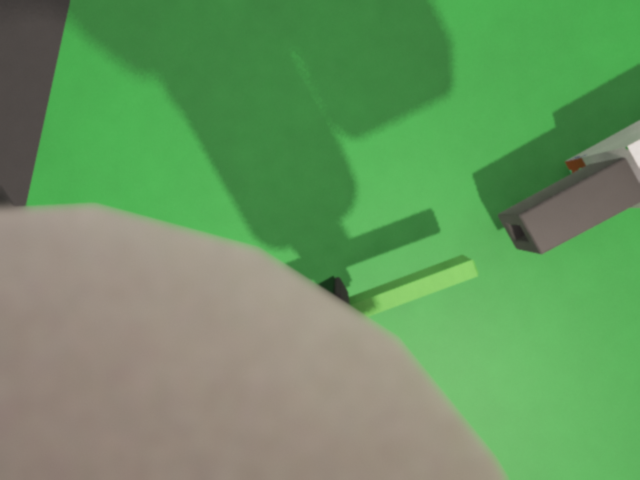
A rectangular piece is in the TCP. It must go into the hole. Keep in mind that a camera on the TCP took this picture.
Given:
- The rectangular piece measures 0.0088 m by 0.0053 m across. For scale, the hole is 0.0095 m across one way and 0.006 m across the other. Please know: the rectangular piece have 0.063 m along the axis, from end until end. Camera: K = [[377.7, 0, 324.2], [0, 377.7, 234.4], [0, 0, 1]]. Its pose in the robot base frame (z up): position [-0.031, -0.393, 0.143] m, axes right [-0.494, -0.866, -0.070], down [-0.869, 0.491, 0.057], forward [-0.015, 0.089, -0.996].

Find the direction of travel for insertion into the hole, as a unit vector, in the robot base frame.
[0.00, -1.00, 0.00]
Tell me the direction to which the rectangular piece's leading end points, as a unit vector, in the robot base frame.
[-0.14, -0.99, -0.01]
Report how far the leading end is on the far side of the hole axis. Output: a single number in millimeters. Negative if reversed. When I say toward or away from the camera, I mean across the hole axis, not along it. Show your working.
Leading end at (471, 264), hole at (517, 233)
Gap along the axis ≈ 18.3 mm
Pushed straight in, it lands at (526, 235)
Its miss has a component of 6.3 px to the near side
Scale that way ≈ 1.14 px/mm
Offset = 6.3 / 1.14 = 5.5 mm
=> -5.5
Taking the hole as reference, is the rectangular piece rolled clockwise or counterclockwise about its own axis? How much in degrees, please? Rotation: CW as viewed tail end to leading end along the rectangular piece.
5° clockwise
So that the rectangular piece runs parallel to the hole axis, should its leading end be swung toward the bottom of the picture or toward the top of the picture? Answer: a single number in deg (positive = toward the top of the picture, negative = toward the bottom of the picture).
8
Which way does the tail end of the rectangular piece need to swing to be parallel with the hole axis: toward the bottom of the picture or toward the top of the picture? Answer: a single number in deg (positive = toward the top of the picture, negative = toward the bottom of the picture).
-8
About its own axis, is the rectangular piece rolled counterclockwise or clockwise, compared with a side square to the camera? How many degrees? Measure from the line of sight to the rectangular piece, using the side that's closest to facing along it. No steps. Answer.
18° clockwise
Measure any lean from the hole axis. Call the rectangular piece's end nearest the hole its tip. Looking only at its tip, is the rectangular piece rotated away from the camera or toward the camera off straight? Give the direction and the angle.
Away from the camera, 3°
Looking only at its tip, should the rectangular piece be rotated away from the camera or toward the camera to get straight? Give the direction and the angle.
Toward the camera, 3°
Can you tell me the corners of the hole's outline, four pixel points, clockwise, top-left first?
(506, 224), (519, 225), (529, 242), (515, 240)
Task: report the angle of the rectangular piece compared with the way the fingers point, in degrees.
90
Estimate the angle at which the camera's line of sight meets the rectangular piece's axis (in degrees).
76
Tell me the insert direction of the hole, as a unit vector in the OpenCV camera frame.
[0.87, -0.49, -0.09]
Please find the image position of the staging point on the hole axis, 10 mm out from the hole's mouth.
(488, 248)
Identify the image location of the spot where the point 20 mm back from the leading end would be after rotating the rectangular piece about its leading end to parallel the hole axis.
(413, 295)
